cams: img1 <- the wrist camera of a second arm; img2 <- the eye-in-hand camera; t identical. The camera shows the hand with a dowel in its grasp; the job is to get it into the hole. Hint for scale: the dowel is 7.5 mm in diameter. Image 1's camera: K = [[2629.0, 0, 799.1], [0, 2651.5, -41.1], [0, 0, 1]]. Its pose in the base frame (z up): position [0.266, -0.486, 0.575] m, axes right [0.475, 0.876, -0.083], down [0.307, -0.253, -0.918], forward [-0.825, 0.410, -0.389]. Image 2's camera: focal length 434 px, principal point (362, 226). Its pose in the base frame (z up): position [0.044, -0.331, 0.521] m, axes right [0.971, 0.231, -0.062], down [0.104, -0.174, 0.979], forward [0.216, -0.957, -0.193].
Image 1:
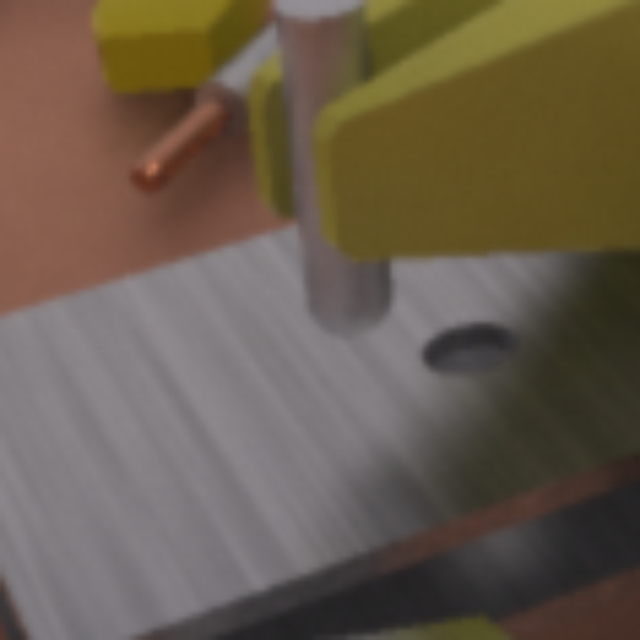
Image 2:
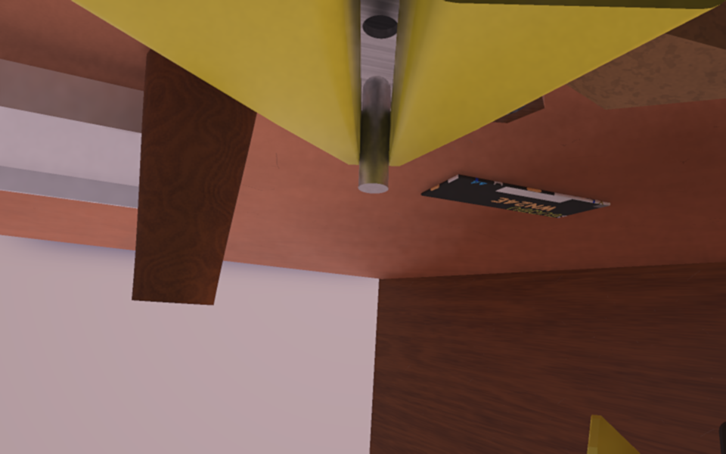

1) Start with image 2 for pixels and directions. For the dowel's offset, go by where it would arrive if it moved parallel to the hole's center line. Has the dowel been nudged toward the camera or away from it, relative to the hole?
Away from it
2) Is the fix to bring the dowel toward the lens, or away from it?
Toward the lens, 11 mm.
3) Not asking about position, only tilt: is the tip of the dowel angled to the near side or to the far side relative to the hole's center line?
far side
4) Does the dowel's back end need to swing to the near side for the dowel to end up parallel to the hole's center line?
no
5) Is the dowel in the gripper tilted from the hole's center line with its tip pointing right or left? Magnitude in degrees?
1° left
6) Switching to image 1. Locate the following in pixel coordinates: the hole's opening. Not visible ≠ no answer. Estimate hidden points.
(470, 348)
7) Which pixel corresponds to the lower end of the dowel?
(353, 331)
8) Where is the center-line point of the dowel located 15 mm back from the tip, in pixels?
(337, 175)
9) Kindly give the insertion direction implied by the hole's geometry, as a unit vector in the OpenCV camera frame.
[0.08, 0.92, 0.39]
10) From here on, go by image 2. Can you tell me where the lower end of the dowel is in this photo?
(377, 78)
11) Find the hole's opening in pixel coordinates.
(380, 27)
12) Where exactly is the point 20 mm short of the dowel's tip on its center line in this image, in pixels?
(374, 147)
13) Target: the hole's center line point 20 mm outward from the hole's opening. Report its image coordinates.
(375, 103)
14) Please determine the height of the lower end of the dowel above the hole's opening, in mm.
7
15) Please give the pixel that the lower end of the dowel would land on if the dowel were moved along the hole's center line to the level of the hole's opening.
(378, 54)
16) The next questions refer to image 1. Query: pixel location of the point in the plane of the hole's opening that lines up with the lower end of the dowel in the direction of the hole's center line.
(364, 400)
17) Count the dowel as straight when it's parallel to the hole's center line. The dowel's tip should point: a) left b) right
b
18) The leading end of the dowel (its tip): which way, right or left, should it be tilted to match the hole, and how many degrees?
Right, 3°
